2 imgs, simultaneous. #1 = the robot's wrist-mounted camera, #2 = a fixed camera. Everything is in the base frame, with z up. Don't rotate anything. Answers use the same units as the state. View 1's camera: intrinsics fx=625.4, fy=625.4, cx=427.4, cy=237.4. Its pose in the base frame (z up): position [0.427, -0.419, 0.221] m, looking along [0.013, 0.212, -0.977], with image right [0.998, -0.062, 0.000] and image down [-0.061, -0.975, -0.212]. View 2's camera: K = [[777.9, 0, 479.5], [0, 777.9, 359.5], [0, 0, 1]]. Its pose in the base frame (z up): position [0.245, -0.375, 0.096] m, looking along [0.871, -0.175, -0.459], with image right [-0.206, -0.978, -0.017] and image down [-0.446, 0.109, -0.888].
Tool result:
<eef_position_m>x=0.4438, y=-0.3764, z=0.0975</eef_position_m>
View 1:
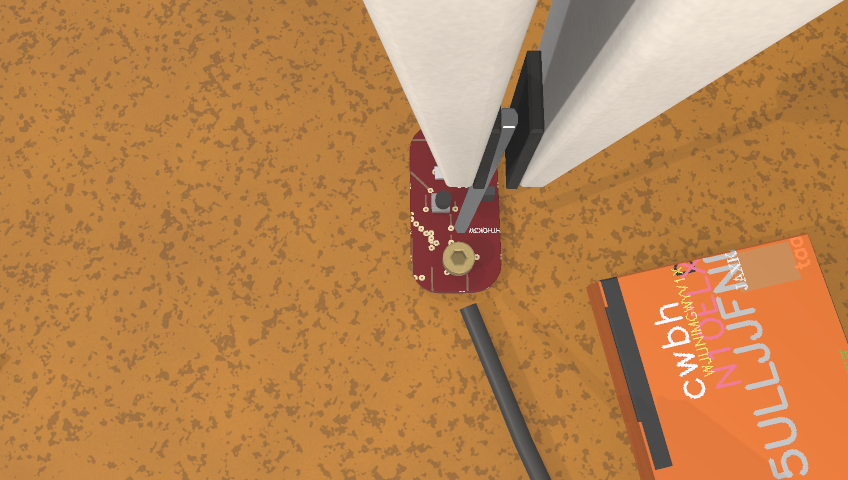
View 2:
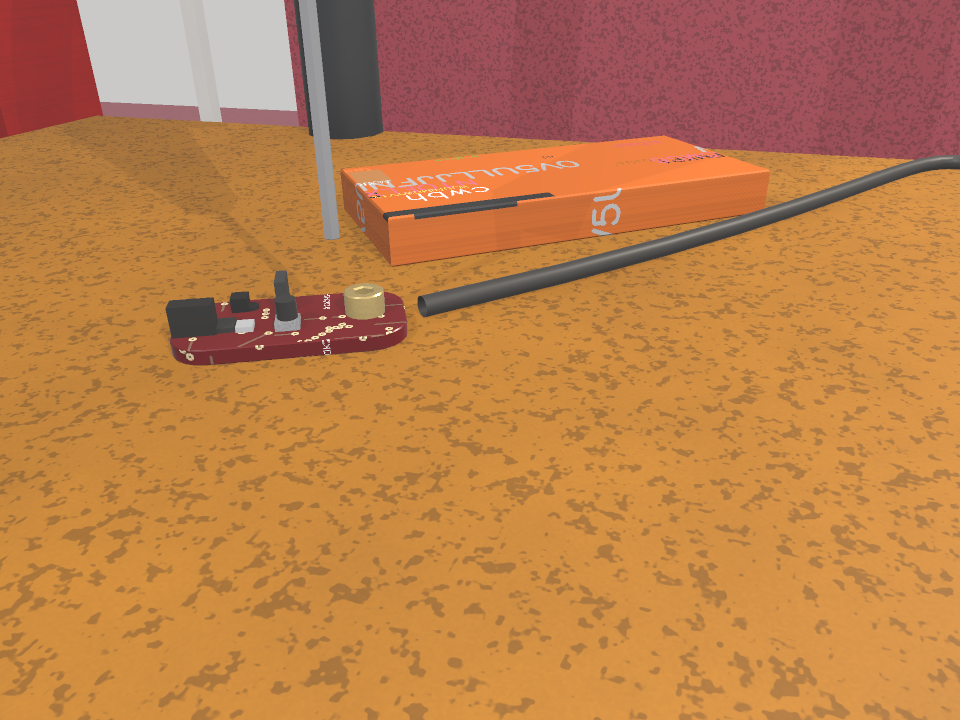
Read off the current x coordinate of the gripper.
0.4438 m
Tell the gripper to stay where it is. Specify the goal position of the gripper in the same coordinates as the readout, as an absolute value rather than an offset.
x=0.4438, y=-0.3764, z=0.0975
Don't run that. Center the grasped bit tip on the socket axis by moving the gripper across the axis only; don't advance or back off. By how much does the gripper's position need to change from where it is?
x=-0.0004, y=-0.0066, z=0.0000
